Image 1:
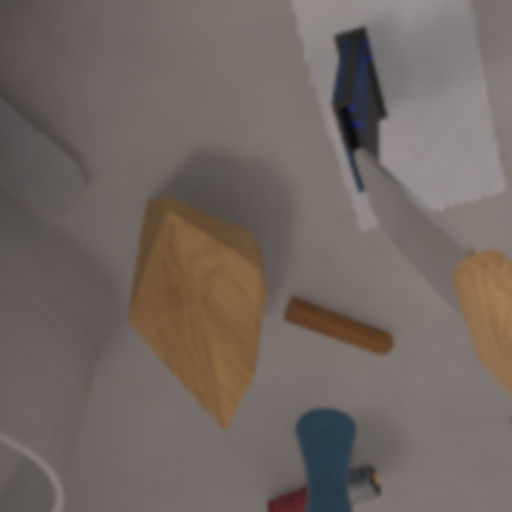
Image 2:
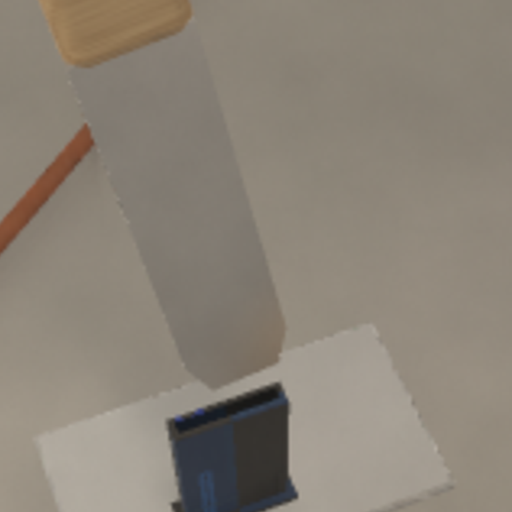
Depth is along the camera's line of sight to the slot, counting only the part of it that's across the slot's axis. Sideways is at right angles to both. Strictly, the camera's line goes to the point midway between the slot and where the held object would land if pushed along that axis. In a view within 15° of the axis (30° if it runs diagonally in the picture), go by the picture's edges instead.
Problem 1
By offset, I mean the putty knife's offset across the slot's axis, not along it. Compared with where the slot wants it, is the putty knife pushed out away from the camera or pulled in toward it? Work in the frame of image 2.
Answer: Pushed out

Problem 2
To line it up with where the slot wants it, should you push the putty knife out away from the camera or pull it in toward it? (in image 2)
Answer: Pull in

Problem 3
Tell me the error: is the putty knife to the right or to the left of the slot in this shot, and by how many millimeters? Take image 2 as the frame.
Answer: To the right, 3.9 millimeters

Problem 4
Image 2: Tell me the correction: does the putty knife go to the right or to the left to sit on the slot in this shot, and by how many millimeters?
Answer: To the left, 3.9 millimeters

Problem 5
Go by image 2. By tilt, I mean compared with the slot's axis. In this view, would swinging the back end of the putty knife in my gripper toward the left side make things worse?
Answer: Yes

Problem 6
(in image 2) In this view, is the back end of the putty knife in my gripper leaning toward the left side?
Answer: Yes

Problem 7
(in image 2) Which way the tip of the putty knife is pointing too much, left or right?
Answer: It points too much to the right.

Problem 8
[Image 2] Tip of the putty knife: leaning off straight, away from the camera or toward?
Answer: Toward
